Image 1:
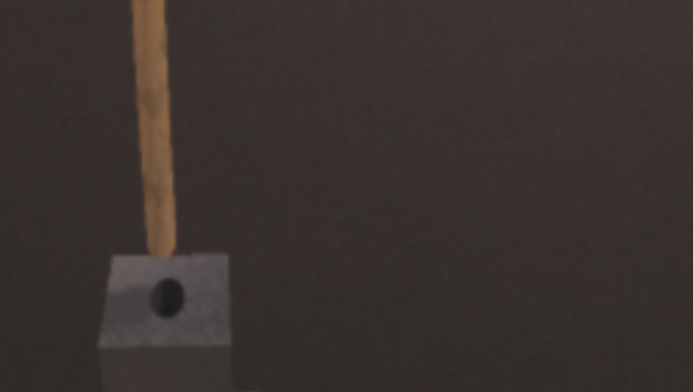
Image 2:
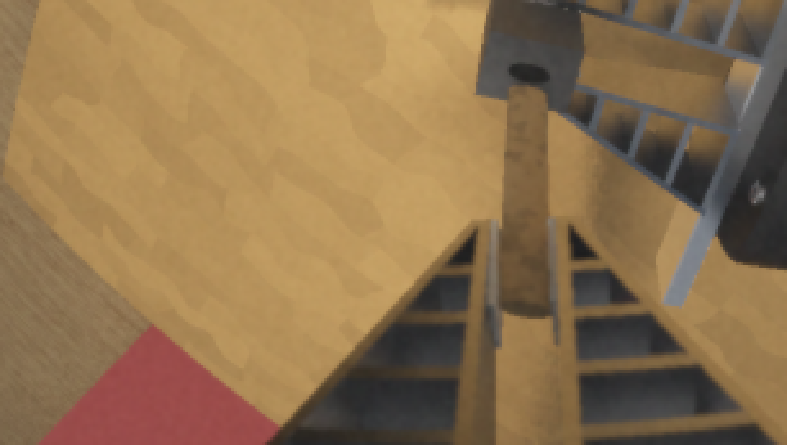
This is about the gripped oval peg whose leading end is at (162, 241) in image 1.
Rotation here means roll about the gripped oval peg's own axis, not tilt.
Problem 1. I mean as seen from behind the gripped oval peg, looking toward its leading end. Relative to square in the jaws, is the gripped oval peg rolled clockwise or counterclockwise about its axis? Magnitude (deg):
clockwise, 17 deg

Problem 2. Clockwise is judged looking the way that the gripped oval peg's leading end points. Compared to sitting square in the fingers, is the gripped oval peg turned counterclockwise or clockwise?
clockwise

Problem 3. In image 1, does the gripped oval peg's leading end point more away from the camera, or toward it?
away

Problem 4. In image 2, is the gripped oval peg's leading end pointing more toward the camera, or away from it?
away

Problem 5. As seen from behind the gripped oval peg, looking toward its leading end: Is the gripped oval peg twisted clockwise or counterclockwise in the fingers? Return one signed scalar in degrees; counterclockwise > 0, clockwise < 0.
-17

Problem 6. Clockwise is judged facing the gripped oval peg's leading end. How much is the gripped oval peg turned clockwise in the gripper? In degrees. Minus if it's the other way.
-17
